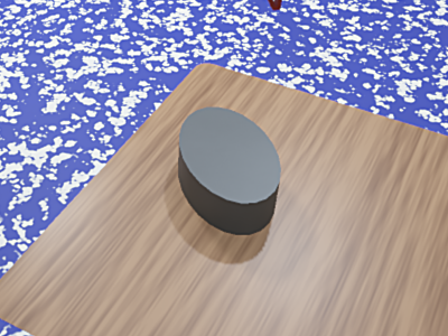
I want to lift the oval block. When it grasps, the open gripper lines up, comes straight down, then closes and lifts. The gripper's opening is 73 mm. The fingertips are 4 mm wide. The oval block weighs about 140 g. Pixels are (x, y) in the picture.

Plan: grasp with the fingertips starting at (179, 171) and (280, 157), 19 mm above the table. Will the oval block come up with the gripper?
Yes.
